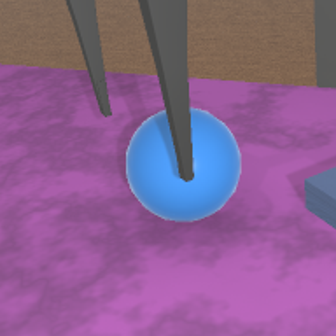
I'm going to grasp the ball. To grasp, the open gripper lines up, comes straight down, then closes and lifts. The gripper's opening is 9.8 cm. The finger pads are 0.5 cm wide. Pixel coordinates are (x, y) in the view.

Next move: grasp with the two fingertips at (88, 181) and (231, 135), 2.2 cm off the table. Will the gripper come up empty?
Yes.
